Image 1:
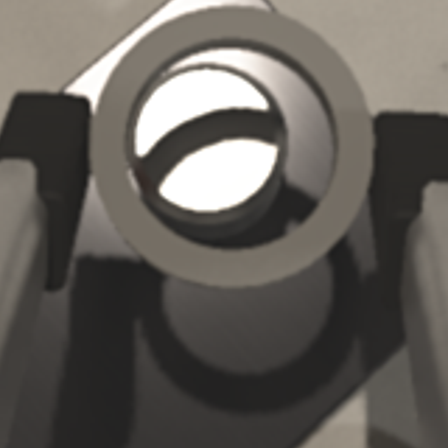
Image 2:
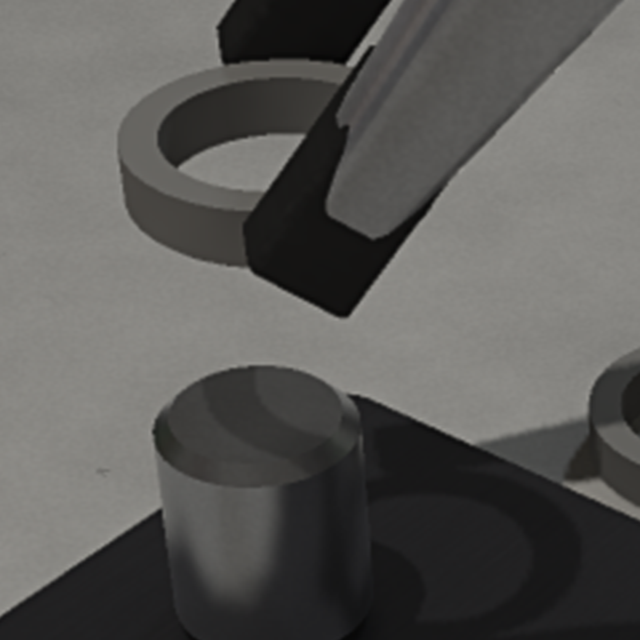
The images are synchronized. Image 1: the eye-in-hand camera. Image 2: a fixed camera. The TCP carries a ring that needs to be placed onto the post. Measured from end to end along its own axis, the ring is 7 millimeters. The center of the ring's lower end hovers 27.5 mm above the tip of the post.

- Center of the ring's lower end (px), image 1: (230, 150)
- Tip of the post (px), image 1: (206, 139)
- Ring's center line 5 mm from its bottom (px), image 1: (231, 145)
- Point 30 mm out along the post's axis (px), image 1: (204, 103)
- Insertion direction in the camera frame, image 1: [0.00, 0.25, 0.97]
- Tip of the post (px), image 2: (255, 413)
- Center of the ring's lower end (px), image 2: (282, 190)
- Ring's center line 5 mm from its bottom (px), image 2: (278, 151)
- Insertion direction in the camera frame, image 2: [-0.05, 0.75, 0.66]
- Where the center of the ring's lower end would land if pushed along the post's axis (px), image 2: (300, 392)
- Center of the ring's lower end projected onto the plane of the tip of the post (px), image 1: (228, 178)
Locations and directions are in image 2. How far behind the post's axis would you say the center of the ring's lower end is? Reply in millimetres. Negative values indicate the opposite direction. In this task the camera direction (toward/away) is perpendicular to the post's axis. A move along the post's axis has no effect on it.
+3.6
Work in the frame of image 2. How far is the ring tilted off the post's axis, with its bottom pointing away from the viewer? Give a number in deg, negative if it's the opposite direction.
-1
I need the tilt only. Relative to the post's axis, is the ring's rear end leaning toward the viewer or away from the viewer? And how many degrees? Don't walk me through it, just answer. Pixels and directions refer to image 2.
1° away
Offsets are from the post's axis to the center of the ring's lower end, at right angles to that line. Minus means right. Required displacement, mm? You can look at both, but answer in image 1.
3.2 mm
